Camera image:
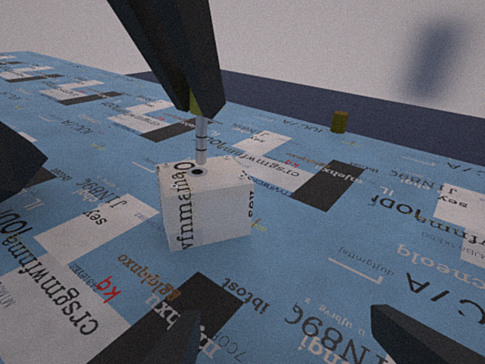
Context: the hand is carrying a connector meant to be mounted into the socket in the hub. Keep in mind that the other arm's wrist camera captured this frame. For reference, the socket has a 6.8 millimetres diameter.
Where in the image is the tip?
[200, 163]
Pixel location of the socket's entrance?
[197, 171]
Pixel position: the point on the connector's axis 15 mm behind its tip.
[201, 138]
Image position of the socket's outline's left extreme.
[191, 172]
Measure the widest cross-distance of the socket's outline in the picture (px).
12 px
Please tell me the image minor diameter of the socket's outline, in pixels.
6 px
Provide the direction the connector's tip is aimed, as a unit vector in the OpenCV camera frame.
[-0.09, 0.87, 0.49]
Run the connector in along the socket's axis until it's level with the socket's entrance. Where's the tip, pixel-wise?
[201, 169]
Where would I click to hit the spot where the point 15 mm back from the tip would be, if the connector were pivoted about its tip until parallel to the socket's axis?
[200, 138]
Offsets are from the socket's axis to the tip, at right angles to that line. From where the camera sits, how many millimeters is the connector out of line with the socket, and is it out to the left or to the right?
2 mm, to the right
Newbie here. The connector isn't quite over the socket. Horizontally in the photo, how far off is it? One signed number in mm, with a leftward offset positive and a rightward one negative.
-2 mm
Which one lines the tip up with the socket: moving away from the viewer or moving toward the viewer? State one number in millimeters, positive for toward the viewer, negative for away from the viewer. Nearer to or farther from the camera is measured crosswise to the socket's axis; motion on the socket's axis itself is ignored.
+3
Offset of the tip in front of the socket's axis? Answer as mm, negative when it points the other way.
-3
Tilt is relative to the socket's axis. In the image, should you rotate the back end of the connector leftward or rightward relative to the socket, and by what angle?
Leftward, 2°
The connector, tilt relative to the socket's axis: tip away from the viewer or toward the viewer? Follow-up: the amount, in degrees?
0 deg
